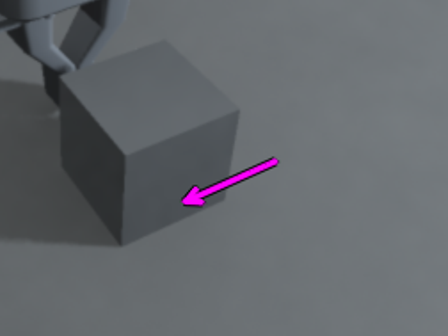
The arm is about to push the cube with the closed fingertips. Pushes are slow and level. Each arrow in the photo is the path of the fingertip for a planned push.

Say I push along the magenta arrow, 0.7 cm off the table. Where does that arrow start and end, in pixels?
From (274, 161) to (185, 201)

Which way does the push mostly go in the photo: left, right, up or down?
left

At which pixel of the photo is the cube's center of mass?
(144, 139)

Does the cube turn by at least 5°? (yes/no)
yes
